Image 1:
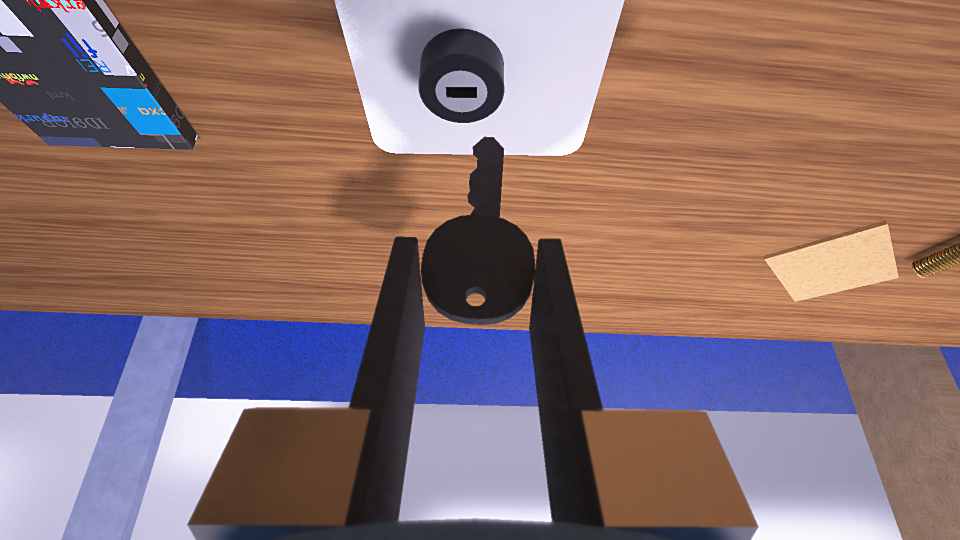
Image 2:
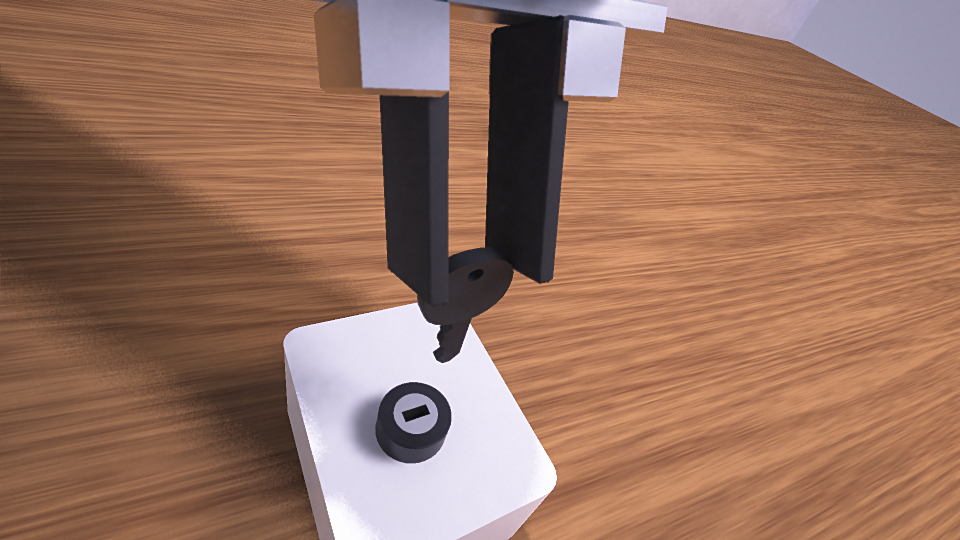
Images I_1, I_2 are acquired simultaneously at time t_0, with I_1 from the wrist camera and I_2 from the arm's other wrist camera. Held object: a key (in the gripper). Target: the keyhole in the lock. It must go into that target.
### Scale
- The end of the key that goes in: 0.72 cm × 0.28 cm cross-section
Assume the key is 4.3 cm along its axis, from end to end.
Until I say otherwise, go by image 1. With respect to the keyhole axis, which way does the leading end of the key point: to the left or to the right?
Right
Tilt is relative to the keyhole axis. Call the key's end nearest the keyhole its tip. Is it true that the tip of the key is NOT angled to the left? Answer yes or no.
yes
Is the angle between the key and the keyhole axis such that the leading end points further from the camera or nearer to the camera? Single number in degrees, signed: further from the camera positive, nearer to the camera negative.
-4
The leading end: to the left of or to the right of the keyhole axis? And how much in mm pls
Right, 6.8 mm
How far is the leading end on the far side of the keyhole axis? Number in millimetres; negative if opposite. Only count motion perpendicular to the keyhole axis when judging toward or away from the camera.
-3.9
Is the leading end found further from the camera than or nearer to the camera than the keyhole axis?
Nearer
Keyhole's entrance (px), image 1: (461, 92)
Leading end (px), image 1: (488, 140)
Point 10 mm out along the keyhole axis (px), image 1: (460, 121)
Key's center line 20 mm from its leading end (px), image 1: (482, 216)
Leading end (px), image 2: (444, 358)
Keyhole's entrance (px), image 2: (415, 413)
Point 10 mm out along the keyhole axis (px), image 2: (421, 395)
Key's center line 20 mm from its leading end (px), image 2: (456, 317)
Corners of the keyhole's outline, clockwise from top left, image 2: (401, 412), (425, 404), (430, 413), (405, 422)
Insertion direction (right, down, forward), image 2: [-0.25, 0.71, 0.66]
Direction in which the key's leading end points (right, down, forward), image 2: [-0.22, 0.65, 0.73]
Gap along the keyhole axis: 19.8 mm
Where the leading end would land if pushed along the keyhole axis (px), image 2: (431, 395)
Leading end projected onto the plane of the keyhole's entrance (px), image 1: (488, 80)
